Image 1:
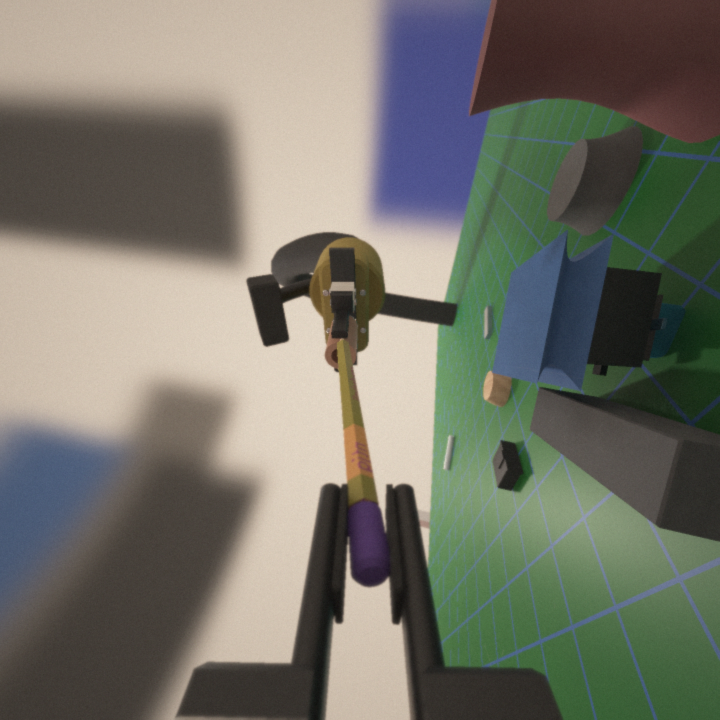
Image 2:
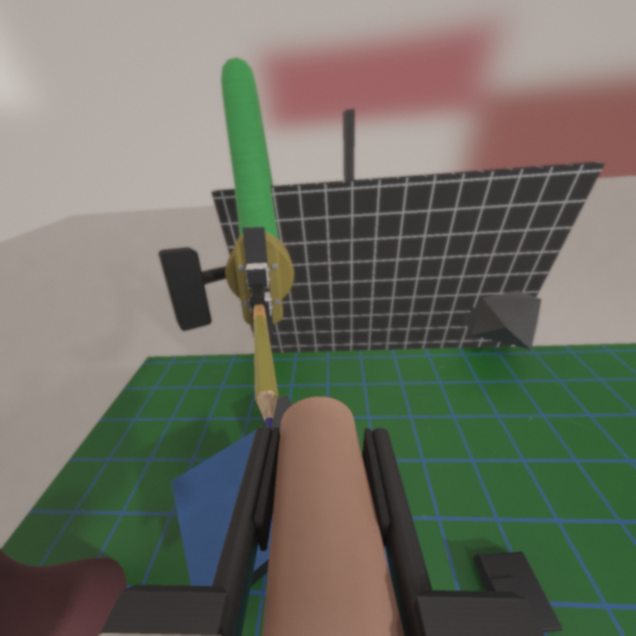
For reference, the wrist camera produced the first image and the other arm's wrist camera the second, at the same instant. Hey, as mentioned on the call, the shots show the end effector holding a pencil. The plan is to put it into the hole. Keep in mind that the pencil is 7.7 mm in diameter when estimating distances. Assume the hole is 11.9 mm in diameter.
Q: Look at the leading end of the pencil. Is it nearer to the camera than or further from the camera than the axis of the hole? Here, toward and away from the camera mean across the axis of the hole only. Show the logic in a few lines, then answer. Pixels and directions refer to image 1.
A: Image 1: leading end at (341, 338), hole at (340, 356)
Image 2: leading end at (269, 428), hole at (317, 425)
Let g be the gap along the axis, d the offset away from image 1's camera, and s the offset to the right in image 1
s ≈ -0.7 mm
In image 1 it looks -10.9 mm out along the axis: 0.53 g + 0.85 d = -10.9
In image 2 it looks 0.1 mm out along the axis: 0.74 g + 0.08 d - 0.67 s = 0.1
Solving: g = 1.0 mm, d = -13.4 mm
Answer: Nearer

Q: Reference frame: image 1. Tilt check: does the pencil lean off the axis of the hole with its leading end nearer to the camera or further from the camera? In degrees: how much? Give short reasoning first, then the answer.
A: Leading end at (341, 338)
50 mm back along its center line: (346, 371)
If it were straight, that would be at (334, 388)
The difference has a component of 16.8 px nearer to the camera
At about 1.74 px/mm, that's 16.8 / 1.74 = 9.7 mm
Its back end leans asin(9.7 / 50) = 11° that way, so its leading end points further from the camera
Answer: Further, 11 deg
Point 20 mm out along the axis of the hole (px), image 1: (337, 374)
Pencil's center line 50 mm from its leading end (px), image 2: (262, 352)
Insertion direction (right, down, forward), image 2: [0.06, 0.43, -0.90]
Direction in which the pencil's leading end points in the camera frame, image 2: [0.23, 0.31, -0.92]
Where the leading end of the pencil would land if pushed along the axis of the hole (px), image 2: (269, 432)
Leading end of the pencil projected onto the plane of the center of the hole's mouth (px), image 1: (342, 337)

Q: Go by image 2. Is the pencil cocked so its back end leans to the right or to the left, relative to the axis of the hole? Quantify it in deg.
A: Left, 10 deg

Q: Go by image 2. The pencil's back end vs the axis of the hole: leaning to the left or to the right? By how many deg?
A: Left, 10 deg
